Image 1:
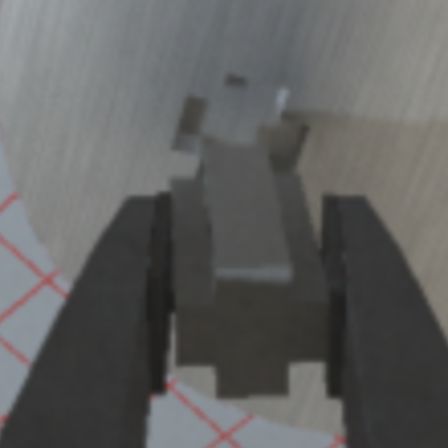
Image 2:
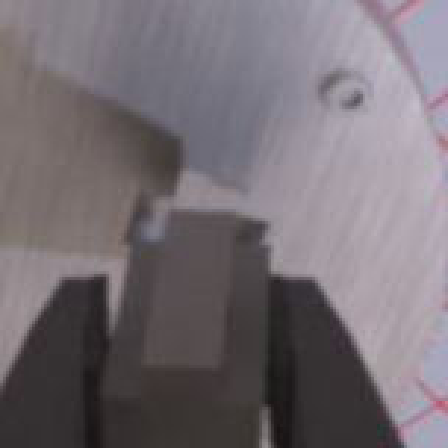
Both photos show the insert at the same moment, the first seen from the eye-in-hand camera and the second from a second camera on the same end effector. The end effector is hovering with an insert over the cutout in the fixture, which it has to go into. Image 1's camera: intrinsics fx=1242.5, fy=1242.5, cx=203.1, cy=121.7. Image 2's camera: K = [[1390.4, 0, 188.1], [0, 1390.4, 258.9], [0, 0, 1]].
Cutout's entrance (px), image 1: (240, 138)
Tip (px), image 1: (234, 202)
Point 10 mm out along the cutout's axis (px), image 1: (240, 170)
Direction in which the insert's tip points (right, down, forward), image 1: [-0.04, -0.42, 0.91]
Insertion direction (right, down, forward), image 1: [0.02, -0.42, 0.91]
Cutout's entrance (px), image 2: (195, 233)
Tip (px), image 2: (201, 269)
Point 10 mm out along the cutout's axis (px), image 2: (195, 275)
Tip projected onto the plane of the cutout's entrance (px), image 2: (202, 212)
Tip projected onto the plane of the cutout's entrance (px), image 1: (234, 158)

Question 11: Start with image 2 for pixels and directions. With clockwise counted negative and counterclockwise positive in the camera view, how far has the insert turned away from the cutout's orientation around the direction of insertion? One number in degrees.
+16°

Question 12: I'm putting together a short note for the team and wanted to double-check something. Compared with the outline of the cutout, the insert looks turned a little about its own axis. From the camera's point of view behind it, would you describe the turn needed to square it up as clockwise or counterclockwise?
Clockwise

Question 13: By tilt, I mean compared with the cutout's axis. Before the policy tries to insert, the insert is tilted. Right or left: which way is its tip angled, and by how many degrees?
Right, 4 degrees

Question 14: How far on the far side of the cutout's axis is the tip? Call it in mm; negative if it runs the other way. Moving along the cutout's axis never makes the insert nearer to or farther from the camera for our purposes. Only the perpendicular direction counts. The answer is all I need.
-3.2

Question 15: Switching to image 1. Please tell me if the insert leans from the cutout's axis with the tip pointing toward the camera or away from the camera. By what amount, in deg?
0 degrees
